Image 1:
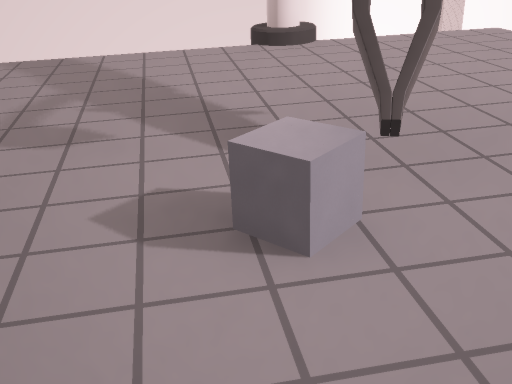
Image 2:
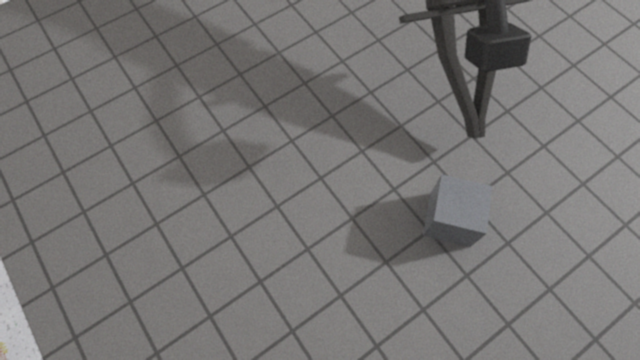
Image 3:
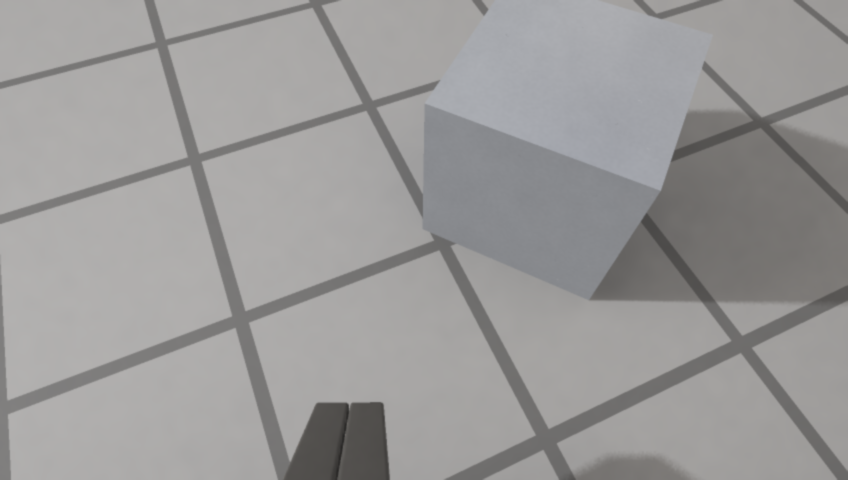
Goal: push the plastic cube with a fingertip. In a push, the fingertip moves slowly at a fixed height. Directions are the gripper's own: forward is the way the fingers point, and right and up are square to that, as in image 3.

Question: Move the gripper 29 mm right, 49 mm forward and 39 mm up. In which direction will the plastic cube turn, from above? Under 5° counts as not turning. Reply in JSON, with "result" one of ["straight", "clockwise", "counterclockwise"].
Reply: {"result": "clockwise"}

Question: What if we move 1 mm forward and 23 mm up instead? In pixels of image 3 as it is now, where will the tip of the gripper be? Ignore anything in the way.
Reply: (345, 309)

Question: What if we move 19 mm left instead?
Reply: (229, 446)
